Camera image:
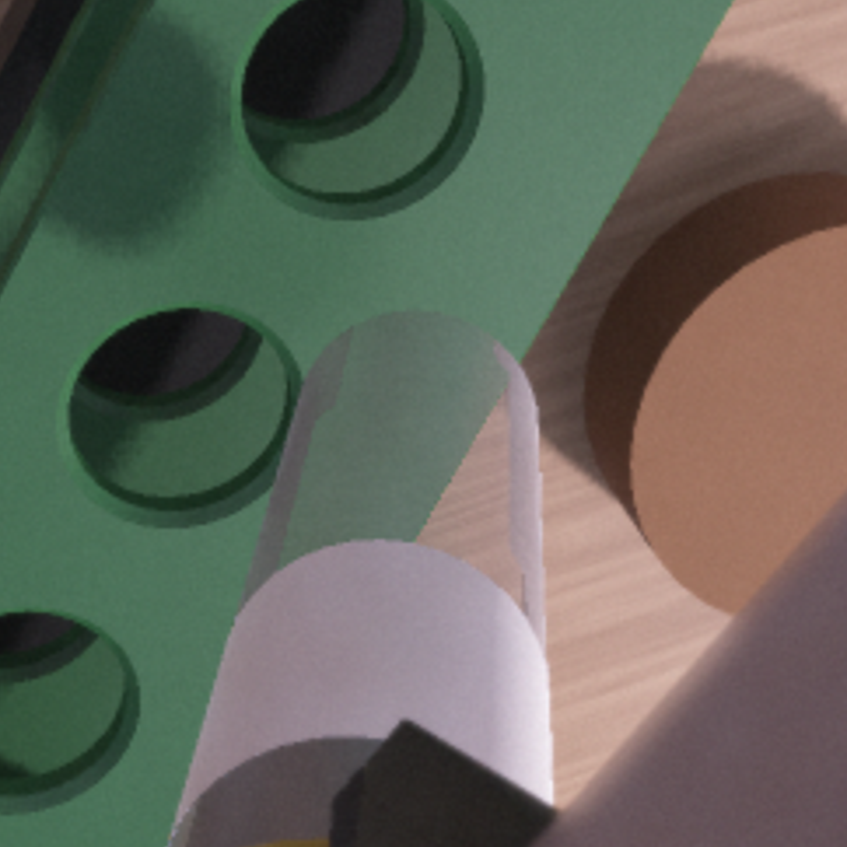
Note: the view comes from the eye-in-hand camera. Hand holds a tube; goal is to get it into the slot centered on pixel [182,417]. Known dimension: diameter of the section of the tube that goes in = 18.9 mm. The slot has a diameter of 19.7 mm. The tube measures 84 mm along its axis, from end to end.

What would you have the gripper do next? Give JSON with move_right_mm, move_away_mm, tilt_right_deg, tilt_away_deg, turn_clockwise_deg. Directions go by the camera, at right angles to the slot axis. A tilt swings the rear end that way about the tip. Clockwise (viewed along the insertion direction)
{"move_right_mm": -17.8, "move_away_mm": 1.1, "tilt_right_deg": 14, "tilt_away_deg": 11, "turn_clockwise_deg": 0}
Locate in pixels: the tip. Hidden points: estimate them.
[417, 420]
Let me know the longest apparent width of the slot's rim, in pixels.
227
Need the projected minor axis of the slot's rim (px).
199
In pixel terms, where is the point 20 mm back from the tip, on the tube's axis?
[403, 530]
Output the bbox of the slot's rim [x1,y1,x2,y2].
[69, 313, 293, 517]
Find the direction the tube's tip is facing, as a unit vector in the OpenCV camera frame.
[0.08, -0.24, 0.97]
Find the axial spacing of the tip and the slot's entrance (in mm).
17
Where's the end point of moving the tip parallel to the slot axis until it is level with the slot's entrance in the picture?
[368, 328]
